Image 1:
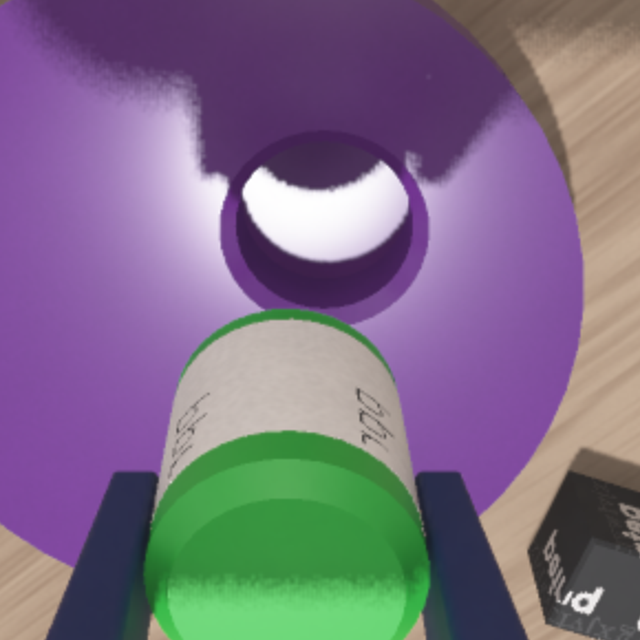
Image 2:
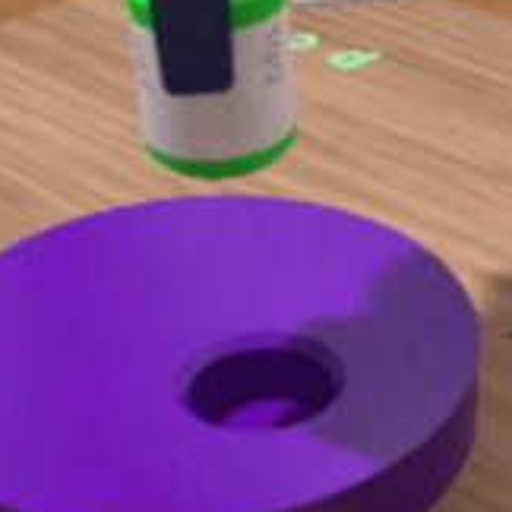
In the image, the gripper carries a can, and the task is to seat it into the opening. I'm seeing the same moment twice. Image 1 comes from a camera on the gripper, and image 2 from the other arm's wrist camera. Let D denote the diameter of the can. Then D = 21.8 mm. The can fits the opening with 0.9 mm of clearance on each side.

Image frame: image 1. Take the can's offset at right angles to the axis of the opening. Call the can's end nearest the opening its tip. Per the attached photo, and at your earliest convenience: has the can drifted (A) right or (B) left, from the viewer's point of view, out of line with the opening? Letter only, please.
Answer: B
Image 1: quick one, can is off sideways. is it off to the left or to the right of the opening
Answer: to the left
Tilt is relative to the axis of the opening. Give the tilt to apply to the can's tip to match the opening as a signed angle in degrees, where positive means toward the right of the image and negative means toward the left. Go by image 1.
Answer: +3°
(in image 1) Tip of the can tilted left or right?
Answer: Left
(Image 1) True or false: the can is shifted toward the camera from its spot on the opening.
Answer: False
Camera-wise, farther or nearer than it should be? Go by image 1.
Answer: Farther
